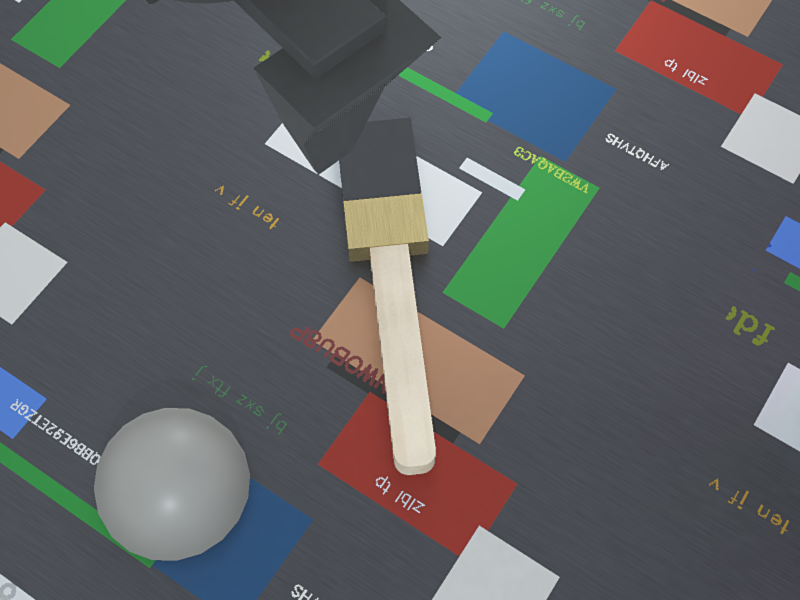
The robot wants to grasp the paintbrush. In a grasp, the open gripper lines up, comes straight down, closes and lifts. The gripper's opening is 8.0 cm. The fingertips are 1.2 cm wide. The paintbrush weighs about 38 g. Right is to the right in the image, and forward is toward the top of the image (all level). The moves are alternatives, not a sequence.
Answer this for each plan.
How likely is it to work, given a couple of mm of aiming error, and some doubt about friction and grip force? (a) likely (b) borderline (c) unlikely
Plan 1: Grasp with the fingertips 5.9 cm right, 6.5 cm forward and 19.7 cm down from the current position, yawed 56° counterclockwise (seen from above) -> b
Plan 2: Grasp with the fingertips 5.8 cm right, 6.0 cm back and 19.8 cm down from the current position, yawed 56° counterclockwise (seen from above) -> a
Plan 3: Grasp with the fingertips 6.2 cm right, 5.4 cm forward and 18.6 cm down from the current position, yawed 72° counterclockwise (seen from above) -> c
